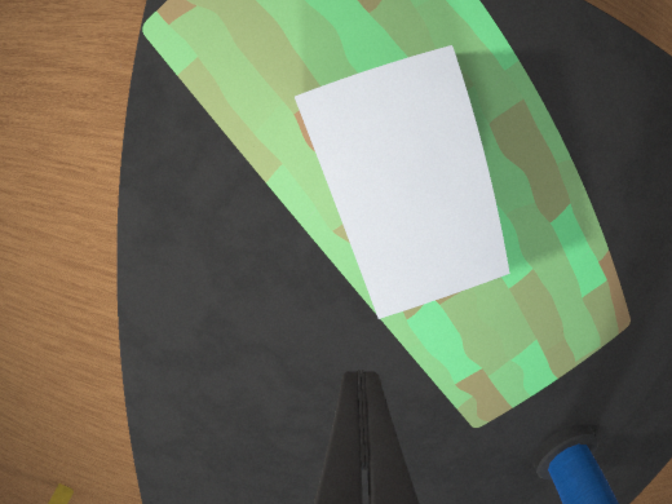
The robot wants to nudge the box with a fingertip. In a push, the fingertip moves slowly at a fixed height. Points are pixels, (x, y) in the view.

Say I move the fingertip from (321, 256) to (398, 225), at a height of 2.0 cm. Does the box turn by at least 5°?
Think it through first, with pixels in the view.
In the view, it goes mostly right.
The center of mass is at (404, 177). Projected to the push's height, it's at (400, 172).
The push's line passes below the center of mass.
Pushing right, below the center of mass, turns it counterclockwise.
Answer: Yes.
